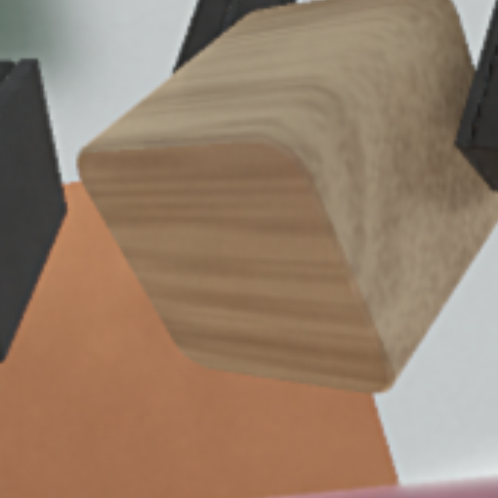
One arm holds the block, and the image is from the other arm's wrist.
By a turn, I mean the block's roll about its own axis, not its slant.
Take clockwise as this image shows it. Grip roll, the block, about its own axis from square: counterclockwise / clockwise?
counterclockwise
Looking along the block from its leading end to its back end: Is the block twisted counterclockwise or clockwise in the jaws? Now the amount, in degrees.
counterclockwise, 10°
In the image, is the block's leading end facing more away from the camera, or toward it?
toward
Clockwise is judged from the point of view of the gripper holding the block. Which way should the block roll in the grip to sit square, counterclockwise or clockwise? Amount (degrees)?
counterclockwise, 10°
